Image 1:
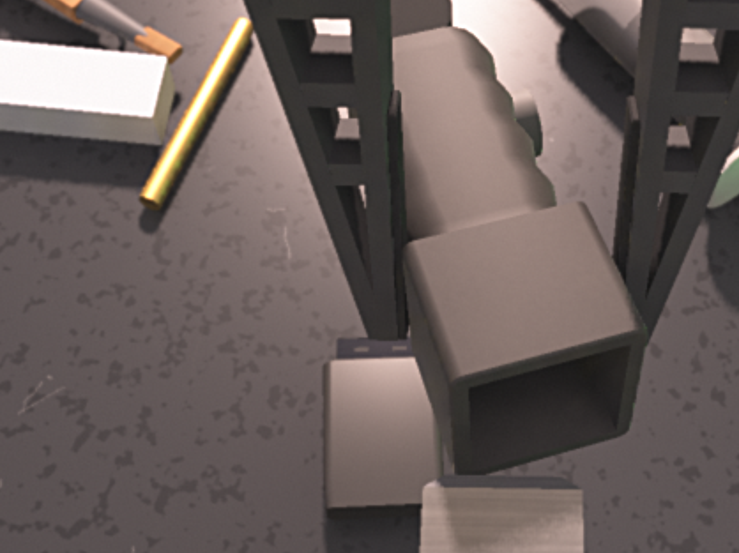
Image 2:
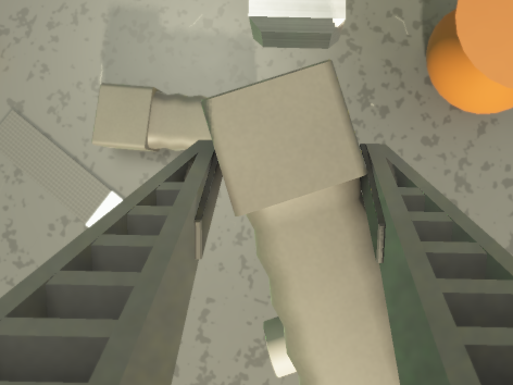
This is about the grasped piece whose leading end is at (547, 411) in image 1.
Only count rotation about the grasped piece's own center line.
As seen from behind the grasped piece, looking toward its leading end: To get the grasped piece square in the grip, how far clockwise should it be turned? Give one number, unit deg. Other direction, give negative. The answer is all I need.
-1
